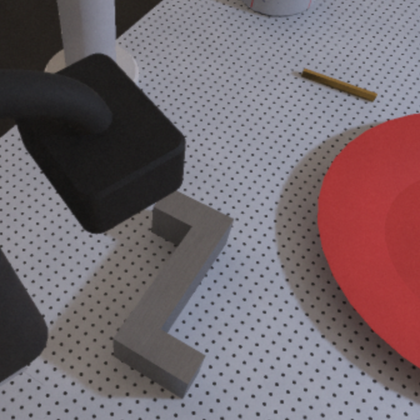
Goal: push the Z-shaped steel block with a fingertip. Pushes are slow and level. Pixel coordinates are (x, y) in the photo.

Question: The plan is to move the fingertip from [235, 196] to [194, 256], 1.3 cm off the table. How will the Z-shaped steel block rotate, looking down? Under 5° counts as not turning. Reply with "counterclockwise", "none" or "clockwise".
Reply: none
